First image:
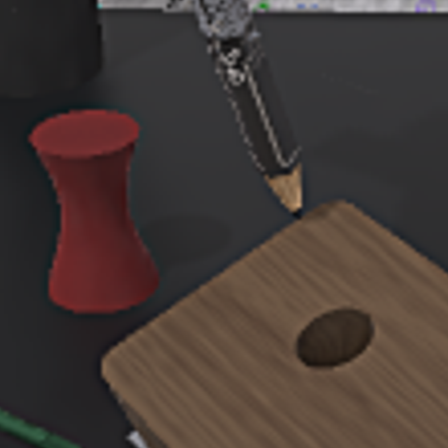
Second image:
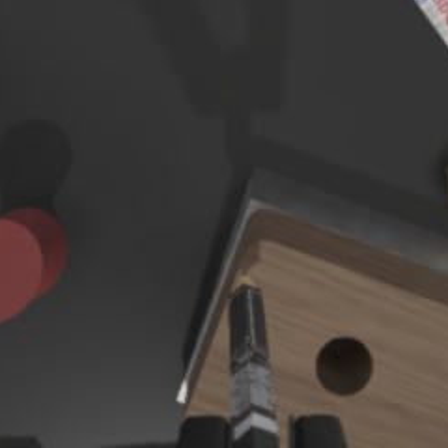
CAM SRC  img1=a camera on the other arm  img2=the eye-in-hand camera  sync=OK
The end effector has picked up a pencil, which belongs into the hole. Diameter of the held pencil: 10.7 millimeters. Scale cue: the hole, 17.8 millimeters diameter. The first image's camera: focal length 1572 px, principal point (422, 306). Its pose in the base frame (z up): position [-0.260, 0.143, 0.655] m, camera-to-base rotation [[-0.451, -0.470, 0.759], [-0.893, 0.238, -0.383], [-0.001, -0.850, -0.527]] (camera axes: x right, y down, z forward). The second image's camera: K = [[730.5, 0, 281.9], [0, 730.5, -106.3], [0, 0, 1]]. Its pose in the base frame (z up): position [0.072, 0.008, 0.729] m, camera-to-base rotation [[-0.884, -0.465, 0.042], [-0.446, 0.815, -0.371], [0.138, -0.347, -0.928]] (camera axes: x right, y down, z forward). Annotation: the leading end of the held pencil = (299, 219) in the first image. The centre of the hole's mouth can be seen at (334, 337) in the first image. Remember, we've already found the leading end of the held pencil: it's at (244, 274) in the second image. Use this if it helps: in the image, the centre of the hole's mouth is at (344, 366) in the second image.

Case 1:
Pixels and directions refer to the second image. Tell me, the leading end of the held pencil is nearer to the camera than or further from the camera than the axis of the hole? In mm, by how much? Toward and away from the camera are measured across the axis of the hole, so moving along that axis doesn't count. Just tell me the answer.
31 mm nearer
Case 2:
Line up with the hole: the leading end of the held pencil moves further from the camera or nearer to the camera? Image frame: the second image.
Further
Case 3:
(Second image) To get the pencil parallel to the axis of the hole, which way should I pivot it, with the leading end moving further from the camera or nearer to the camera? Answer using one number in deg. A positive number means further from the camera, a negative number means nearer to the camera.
-1
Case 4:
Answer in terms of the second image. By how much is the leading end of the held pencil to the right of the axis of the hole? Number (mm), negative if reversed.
-28
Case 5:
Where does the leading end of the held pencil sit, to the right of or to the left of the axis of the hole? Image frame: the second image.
Left
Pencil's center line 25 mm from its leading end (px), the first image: (268, 135)
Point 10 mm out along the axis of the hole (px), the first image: (319, 304)
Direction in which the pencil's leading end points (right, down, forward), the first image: [0.22, 0.70, 0.68]
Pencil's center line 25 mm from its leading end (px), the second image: (247, 317)
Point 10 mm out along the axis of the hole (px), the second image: (347, 387)
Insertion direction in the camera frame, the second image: [-0.02, 0.03, 1.00]
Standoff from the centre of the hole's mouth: 1 mm
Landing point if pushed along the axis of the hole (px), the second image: (244, 272)
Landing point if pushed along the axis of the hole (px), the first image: (301, 223)
